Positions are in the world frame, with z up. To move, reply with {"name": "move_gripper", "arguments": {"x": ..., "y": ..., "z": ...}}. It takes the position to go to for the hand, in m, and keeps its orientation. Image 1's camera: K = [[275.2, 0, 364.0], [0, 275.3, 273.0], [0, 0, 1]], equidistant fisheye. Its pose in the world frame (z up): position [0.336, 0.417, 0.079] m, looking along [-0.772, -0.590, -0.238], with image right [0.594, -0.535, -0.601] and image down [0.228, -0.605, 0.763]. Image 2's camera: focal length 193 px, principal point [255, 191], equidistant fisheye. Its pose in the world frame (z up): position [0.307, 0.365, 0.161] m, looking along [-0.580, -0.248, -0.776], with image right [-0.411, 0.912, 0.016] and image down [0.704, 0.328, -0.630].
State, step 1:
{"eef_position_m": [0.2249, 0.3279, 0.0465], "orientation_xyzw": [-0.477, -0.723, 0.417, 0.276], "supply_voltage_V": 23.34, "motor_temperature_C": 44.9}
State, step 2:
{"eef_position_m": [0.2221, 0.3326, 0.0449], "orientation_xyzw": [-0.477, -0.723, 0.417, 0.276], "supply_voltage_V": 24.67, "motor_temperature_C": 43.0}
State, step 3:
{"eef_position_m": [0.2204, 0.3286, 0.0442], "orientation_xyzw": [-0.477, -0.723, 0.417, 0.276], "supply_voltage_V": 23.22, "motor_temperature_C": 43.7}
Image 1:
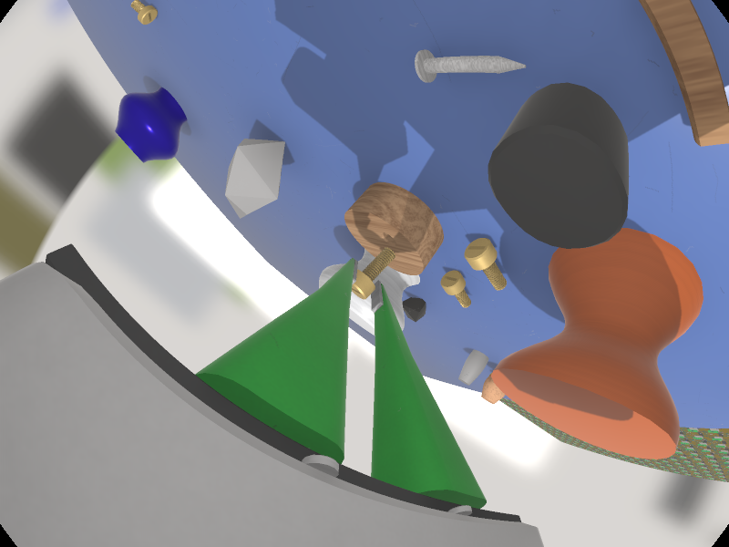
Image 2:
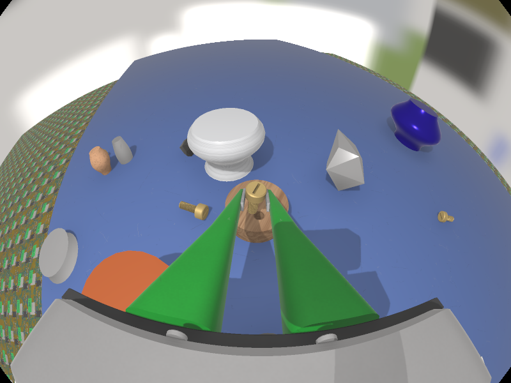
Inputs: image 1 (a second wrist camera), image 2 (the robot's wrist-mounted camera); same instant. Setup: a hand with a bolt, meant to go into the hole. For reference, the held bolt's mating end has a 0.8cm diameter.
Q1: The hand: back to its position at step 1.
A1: {"name": "move_gripper", "arguments": {"x": 0.2249, "y": 0.3279, "z": 0.0465}}
